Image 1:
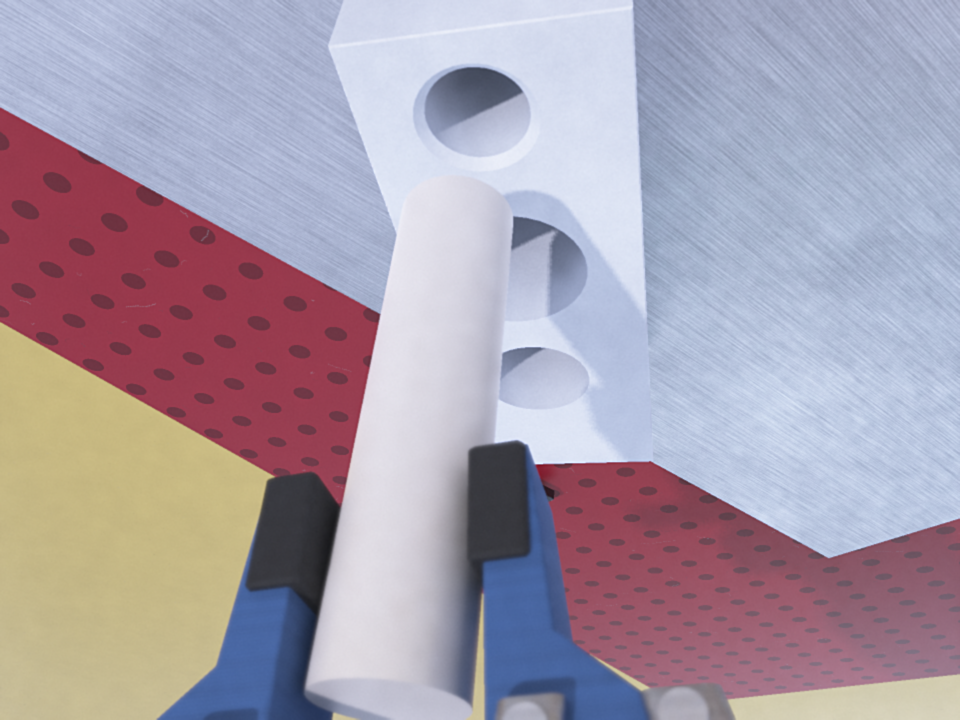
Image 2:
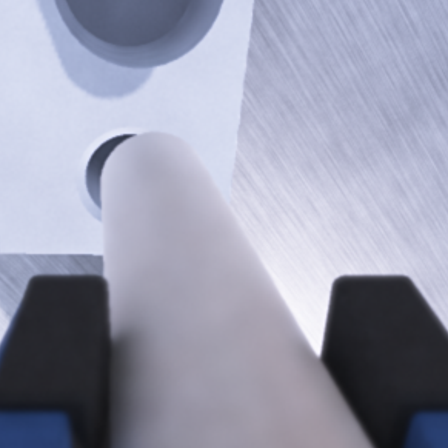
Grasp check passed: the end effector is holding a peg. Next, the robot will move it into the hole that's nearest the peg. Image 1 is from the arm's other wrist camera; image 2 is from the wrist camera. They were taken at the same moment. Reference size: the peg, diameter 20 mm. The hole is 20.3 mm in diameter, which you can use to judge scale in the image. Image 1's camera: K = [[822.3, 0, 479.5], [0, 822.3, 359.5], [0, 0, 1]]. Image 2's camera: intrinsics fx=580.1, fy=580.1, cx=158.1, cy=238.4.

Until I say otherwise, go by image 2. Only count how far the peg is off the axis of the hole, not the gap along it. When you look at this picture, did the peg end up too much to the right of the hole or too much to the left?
right
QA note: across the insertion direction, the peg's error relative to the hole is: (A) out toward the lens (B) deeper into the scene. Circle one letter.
A
